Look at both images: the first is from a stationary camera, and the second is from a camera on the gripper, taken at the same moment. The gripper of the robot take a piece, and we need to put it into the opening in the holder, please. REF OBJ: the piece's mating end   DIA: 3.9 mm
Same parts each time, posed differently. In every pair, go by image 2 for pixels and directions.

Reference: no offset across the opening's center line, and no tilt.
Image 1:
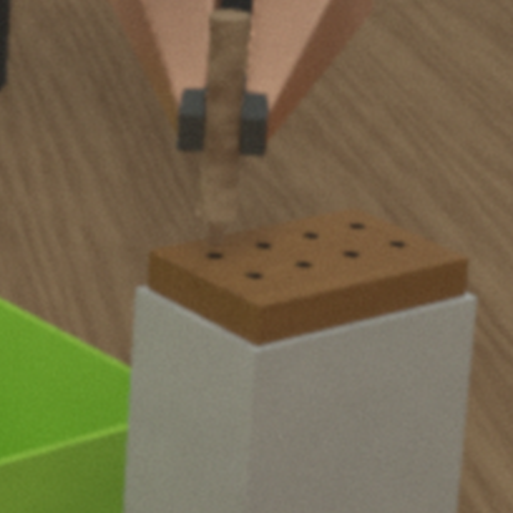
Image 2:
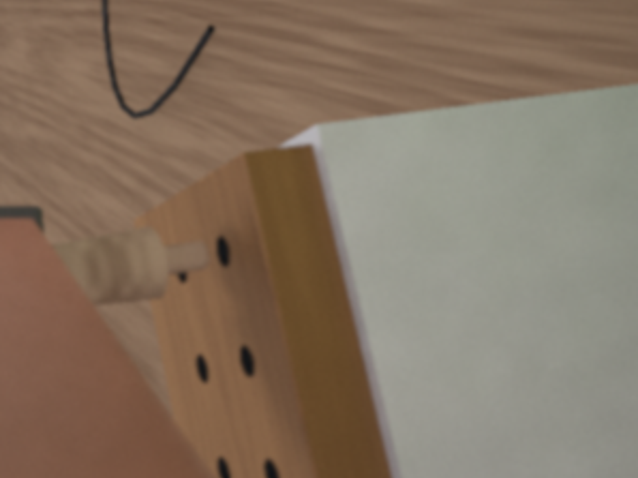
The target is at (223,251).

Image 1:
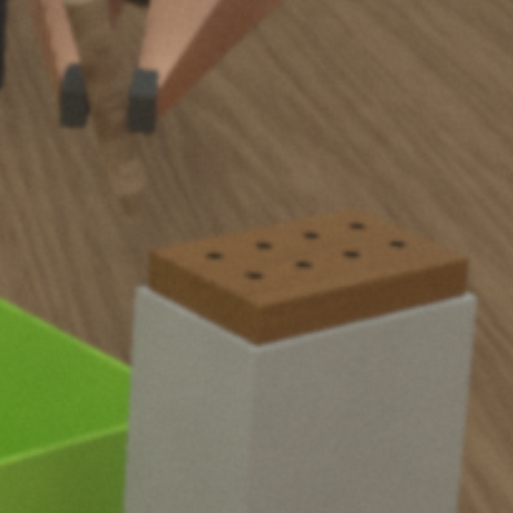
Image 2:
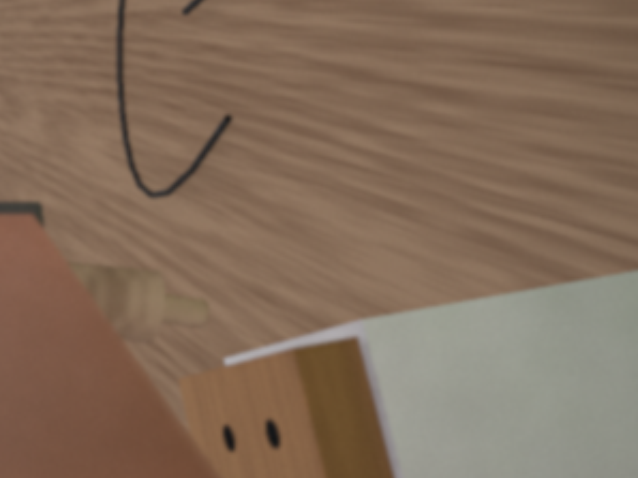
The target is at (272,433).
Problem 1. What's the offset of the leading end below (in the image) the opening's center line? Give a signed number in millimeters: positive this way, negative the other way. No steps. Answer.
-17.4

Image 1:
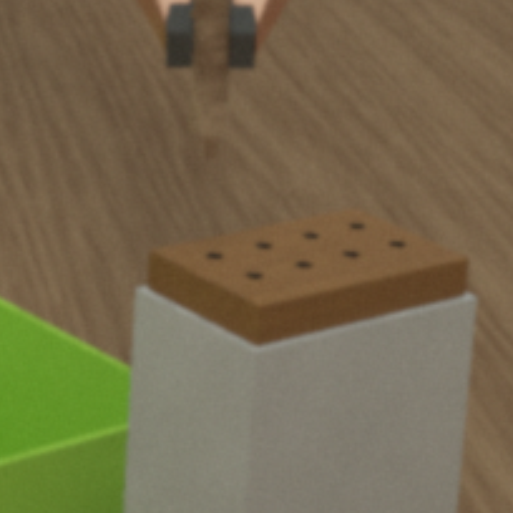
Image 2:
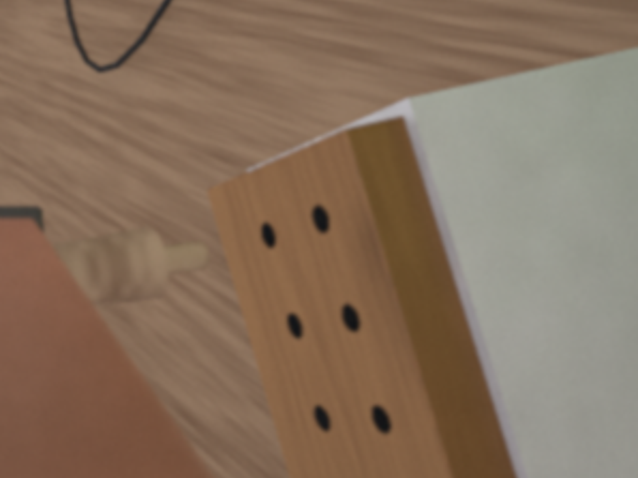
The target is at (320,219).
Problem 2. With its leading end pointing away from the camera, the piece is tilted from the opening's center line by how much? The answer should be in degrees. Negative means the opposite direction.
-3.2

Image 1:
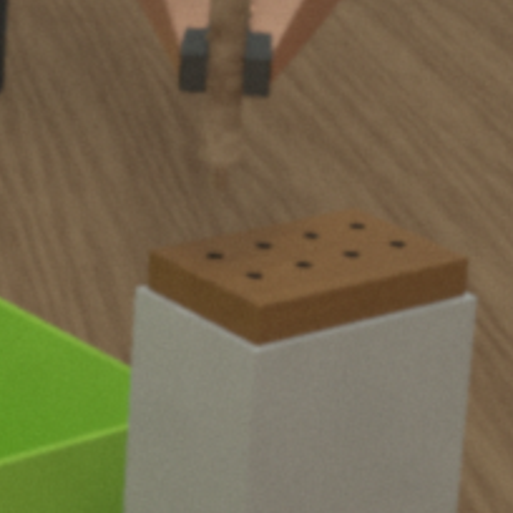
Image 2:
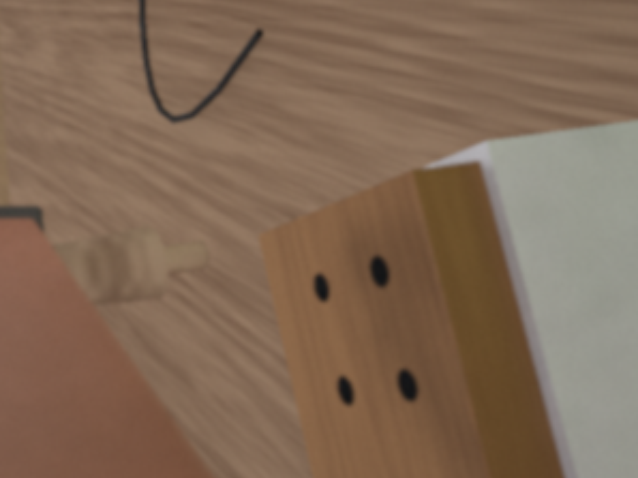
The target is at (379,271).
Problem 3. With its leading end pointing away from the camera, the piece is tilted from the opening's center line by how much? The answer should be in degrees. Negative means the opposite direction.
0.0
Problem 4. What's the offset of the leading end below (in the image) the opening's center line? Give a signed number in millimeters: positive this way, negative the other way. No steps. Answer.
-5.8

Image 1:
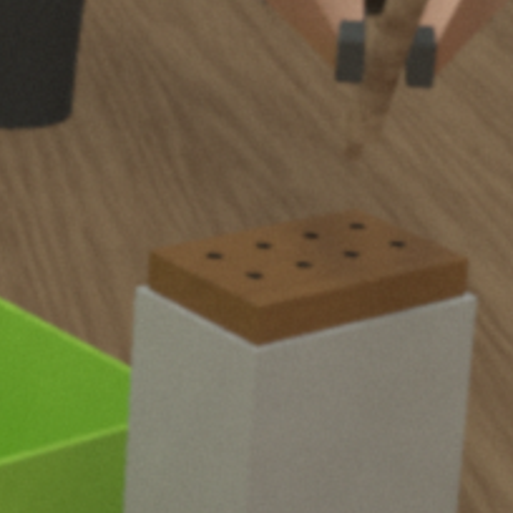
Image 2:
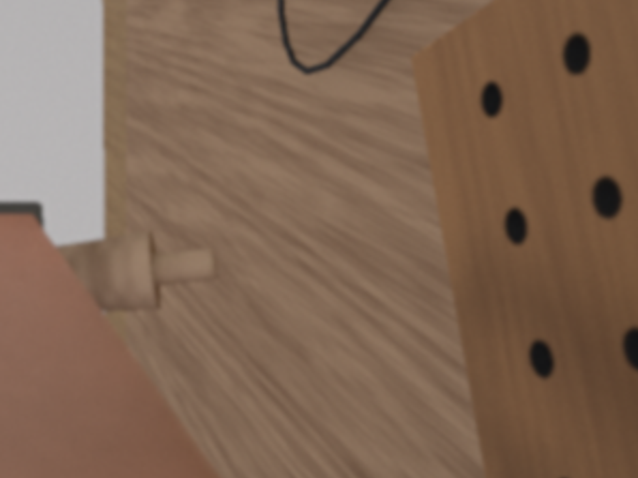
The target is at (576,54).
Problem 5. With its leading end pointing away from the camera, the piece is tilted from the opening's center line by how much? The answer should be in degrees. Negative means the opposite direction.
-21.0
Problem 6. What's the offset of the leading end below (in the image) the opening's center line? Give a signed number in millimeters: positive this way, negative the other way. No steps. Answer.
20.3

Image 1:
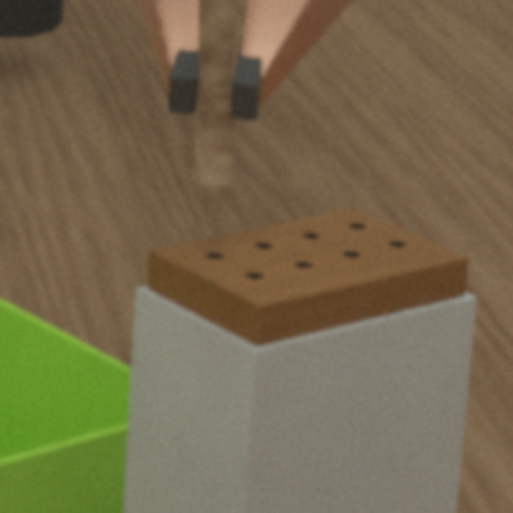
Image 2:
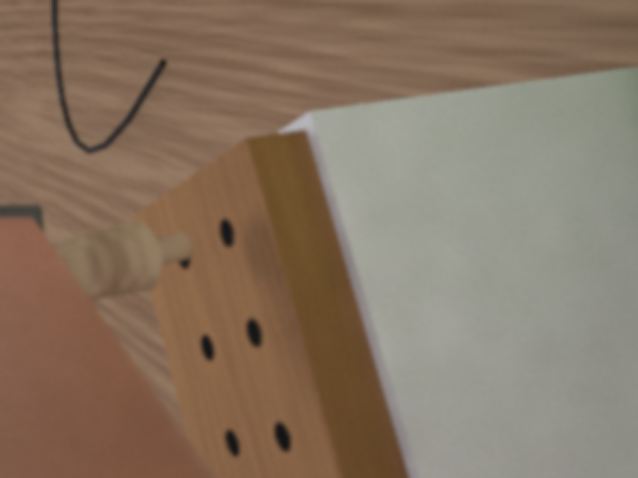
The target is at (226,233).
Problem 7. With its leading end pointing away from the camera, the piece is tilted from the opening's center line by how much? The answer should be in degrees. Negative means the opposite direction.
7.5
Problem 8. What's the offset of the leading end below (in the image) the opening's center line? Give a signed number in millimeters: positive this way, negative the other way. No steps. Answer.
0.7
